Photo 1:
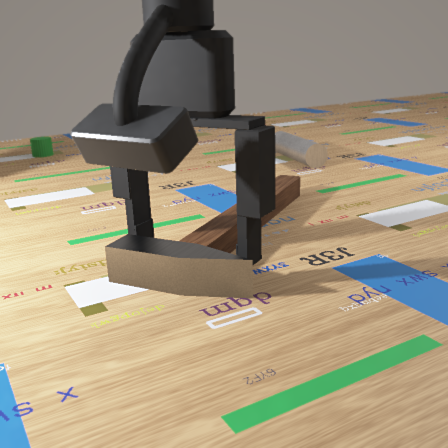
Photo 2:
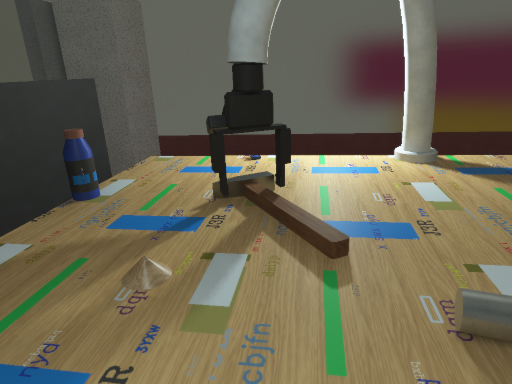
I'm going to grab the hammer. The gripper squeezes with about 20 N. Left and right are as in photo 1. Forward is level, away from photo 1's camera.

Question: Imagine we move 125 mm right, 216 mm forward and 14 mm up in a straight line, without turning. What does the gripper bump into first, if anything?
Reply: Nothing
